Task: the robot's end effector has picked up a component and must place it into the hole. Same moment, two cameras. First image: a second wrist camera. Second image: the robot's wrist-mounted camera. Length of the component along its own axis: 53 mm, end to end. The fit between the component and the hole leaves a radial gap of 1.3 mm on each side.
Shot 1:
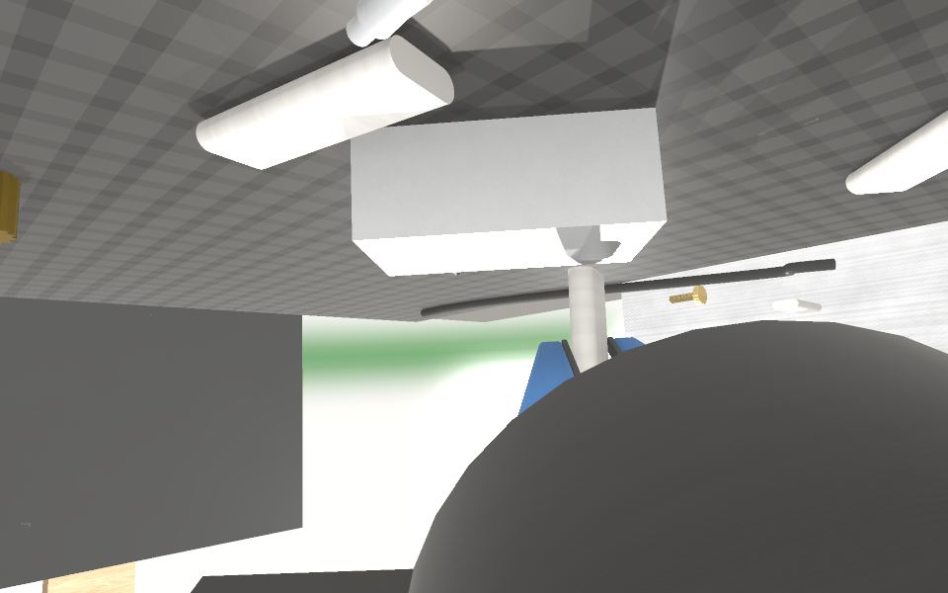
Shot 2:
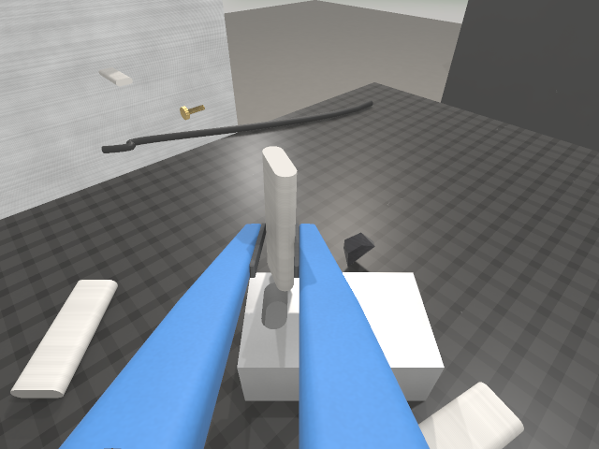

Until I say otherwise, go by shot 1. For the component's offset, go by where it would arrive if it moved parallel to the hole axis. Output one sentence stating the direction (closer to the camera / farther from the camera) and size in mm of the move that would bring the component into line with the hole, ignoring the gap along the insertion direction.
Move it 13.0 mm closer to the camera.
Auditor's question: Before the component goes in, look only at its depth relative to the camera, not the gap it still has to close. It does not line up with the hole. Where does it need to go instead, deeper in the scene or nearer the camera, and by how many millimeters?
Nearer the camera, 13.0 mm
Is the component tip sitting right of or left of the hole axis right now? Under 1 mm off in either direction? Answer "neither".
Left
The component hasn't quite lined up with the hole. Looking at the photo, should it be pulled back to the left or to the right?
It should be pulled back to the right.
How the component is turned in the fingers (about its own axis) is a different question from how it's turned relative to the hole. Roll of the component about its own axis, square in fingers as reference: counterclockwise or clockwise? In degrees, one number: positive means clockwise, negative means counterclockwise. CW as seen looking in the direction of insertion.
-21
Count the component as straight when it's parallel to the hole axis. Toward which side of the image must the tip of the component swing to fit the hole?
Left
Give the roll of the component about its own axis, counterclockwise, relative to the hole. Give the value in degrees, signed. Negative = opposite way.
+21
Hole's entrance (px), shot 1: (597, 251)
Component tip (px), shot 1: (586, 272)
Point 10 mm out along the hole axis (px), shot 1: (601, 289)
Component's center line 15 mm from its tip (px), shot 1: (589, 326)
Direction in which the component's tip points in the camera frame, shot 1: [-0.02, -0.99, 0.16]
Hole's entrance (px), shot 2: (275, 304)
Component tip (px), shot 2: (280, 273)
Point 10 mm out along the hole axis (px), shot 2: (273, 288)
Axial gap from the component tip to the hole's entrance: 3.0 mm
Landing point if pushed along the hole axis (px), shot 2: (280, 277)
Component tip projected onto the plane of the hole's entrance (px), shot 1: (585, 262)
